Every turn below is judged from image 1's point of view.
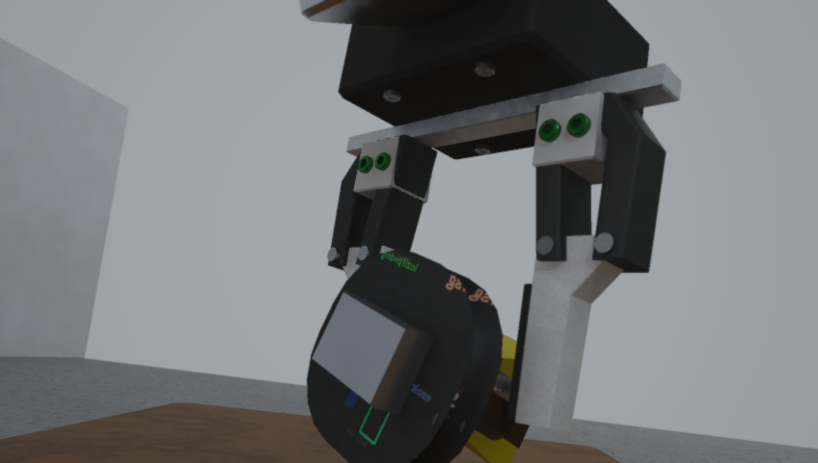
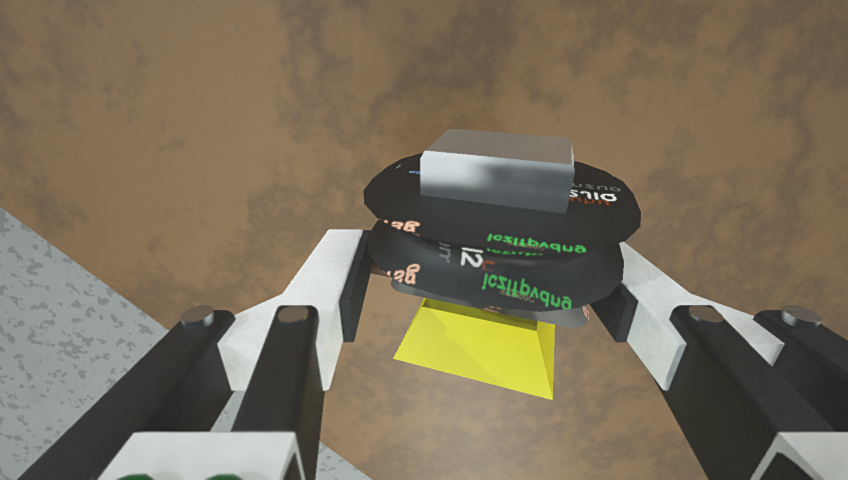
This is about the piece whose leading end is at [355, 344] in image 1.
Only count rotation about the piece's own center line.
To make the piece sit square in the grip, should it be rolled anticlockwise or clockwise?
anticlockwise
